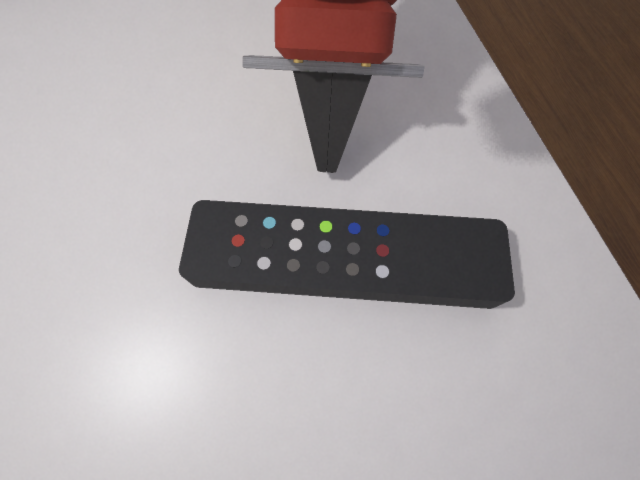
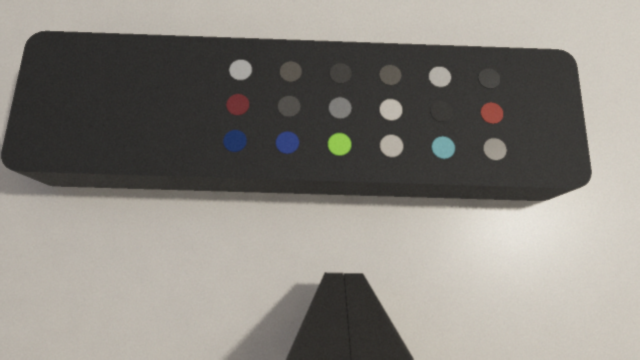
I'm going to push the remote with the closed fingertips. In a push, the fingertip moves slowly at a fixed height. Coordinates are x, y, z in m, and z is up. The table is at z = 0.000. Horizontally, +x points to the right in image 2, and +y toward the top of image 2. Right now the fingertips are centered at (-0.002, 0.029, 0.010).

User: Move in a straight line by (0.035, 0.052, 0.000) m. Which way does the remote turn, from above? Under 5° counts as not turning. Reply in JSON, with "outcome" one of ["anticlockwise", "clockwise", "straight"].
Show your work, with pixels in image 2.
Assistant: The push goes from (342, 285) to (445, 125).
In image 2, it goes mostly up.
The center of mass is at (302, 118).
The push's line passes right of the center of mass.
Pushing up, right of the center of mass, turns it counterclockwise.
Answer: {"outcome": "anticlockwise"}
